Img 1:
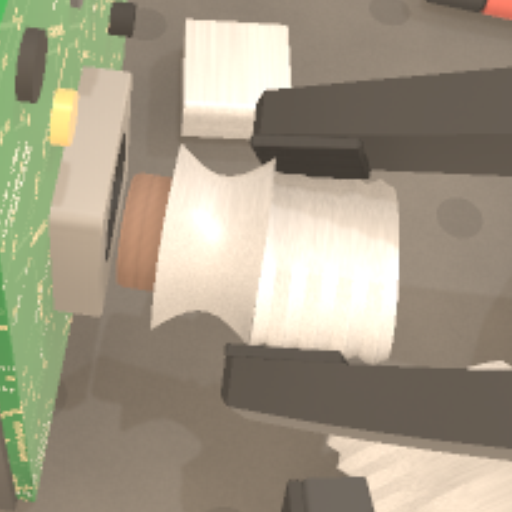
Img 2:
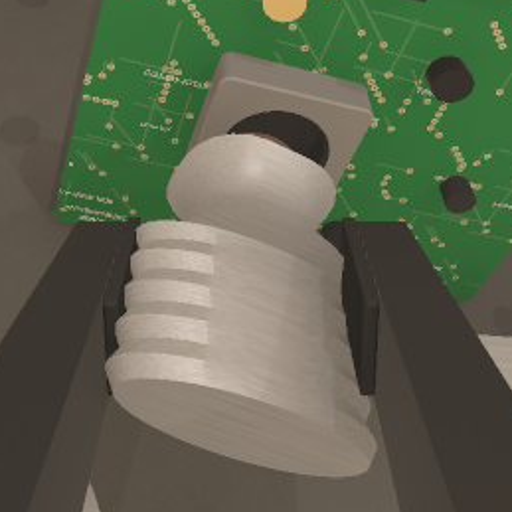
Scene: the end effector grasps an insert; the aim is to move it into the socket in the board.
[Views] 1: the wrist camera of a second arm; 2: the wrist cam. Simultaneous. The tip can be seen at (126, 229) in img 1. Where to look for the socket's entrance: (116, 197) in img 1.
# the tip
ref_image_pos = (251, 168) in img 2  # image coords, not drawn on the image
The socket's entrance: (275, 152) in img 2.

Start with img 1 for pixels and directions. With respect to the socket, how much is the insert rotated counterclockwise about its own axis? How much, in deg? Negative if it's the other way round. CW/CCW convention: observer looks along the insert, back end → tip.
-13

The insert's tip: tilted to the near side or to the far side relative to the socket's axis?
Far side

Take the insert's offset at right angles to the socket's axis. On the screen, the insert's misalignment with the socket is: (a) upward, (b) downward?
(b) downward

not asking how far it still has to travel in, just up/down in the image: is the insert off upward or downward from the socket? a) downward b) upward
a

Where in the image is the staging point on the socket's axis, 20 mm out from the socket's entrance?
(252, 215)

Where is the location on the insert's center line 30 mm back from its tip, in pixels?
(330, 260)

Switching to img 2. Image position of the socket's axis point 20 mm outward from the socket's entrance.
(282, 257)

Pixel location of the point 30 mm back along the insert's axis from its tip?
(248, 349)

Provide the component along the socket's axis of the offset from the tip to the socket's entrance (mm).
2.1 mm

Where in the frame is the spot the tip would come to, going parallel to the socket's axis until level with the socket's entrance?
(251, 158)

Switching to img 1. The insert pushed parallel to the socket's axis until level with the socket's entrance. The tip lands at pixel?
(112, 227)
